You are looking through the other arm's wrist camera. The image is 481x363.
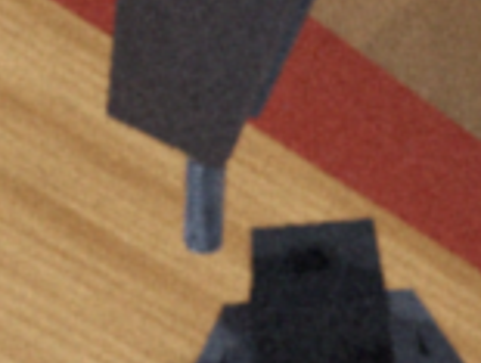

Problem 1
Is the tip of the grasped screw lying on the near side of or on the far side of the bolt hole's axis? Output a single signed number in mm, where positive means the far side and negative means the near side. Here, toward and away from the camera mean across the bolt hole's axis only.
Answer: 4.5
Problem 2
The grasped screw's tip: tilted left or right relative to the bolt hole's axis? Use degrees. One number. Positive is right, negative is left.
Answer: -9.7
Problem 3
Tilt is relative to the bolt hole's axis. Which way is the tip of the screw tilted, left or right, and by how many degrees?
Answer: Left, 9.7 degrees
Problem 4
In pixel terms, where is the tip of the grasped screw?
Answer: (203, 245)
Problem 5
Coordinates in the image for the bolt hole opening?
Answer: (307, 256)
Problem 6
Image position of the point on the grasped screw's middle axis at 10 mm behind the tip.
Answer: (205, 184)
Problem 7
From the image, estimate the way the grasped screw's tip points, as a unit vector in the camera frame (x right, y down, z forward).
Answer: [-0.09, 0.76, 0.65]
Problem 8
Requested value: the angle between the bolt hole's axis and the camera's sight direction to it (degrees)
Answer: 59.7 deg
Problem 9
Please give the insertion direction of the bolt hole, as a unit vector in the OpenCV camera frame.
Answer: [0.08, 0.78, 0.62]
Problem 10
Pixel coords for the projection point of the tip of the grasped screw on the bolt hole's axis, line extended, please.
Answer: (306, 248)
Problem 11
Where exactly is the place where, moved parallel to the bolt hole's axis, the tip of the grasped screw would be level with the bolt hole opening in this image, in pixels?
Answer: (204, 252)
